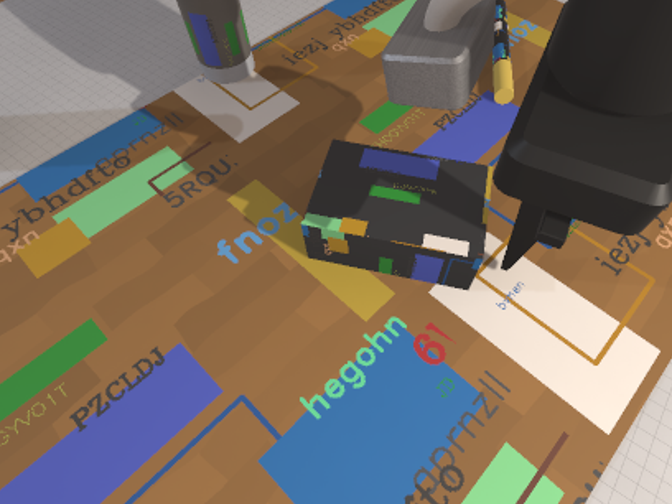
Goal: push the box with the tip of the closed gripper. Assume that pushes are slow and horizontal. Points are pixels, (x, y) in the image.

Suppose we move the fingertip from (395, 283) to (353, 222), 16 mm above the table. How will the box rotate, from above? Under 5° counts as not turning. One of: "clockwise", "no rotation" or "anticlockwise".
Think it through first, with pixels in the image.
In the image, it goes mostly up.
The center of mass is at (398, 213).
The push's line passes left of the center of mass.
Pushing up, left of the center of mass, turns it clockwise.
Answer: clockwise
